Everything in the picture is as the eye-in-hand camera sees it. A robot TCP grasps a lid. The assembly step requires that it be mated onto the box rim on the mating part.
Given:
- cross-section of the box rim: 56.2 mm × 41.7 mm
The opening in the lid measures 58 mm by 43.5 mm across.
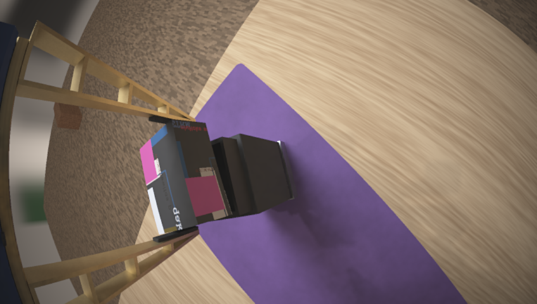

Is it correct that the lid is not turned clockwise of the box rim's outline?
Yes

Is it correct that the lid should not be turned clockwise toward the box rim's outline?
No

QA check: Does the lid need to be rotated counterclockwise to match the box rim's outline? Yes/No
No

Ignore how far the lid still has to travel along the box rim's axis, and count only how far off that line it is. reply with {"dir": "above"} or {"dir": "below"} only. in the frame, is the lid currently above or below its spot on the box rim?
{"dir": "above"}

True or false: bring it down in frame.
True

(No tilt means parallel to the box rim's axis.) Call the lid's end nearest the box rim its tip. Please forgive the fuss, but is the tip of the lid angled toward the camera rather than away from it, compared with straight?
Yes

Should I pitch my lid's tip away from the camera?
Yes.

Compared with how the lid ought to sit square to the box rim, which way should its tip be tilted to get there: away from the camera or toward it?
Away from the camera

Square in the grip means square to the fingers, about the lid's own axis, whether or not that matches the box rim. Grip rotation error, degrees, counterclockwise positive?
+19°

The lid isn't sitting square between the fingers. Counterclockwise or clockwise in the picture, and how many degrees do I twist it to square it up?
Clockwise, 19°
